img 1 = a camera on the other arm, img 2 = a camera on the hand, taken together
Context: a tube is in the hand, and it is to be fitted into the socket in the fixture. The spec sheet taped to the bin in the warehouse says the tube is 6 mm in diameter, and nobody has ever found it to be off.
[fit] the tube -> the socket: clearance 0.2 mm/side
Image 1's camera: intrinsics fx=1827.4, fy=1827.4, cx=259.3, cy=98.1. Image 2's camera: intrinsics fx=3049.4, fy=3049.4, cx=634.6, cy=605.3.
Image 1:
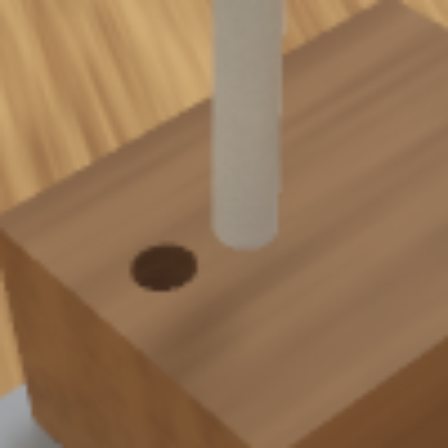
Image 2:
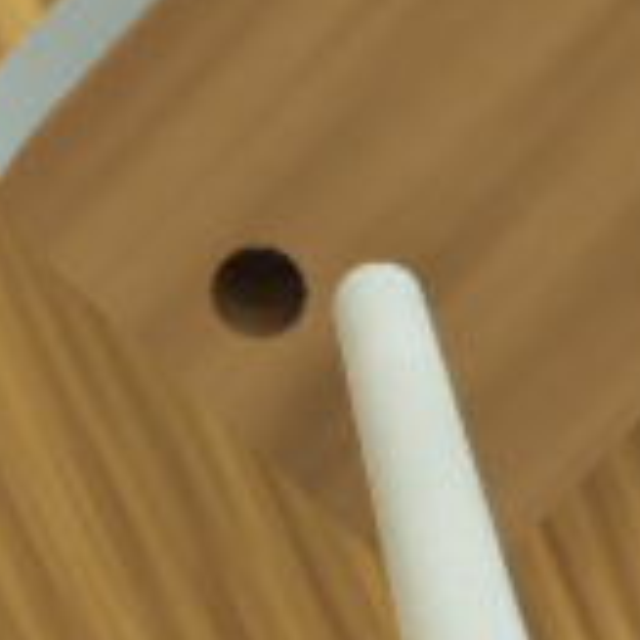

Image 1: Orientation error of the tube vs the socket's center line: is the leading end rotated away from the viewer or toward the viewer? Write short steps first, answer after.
If it were straight, the tube would be seen about 48° from end-on
It's seen about 44° from end-on
Its back end leans 48 - 44 = 4° toward the viewer, so its leading end points away from the viewer
=> Away

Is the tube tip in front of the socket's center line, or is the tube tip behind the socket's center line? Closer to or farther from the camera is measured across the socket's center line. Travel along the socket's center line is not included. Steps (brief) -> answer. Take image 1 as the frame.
Image 1: leading end at (245, 225), socket at (164, 267)
Image 2: leading end at (378, 306), socket at (259, 292)
Let g be the gap along the axis, d the offset away from image 1's camera, and s the offset to the right in image 1
s ≈ 8.1 mm
In image 1 it looks 2.7 mm out along the axis: 0.73 g + 0.68 d - 0.02 s = 2.7
In image 2 it looks -1.1 mm out along the axis: 0.23 g - 0.87 d - 0.44 s = -1.1
Solving: g = 5.3 mm, d = -1.4 mm
=> In front

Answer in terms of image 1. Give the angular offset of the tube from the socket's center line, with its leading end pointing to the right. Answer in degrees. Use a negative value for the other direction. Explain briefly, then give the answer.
Leading end at (245, 225)
20 mm back along its center line: (247, 65)
If it were straight, that would be at (228, 54)
The difference has a component of 17.1 px to the right
At about 11.61 px/mm, that's 17.1 / 11.61 = 1.5 mm
Its back end leans asin(1.5 / 20) = 4° that way, so its leading end points to the left
=> -4
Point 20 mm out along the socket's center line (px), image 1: (141, 103)
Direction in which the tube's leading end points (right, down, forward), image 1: [-0.01, 0.74, 0.68]
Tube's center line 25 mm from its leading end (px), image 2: (409, 429)
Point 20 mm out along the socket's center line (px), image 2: (241, 363)
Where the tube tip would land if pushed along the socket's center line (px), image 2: (379, 289)
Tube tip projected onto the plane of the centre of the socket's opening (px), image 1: (249, 267)
